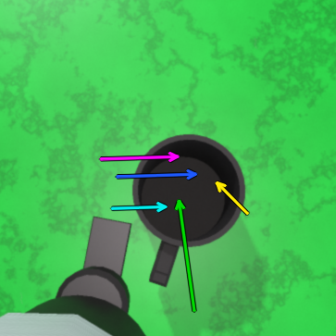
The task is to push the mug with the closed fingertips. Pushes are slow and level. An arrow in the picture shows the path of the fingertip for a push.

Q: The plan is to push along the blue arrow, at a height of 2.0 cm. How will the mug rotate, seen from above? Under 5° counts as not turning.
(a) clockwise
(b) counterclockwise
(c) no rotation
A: a
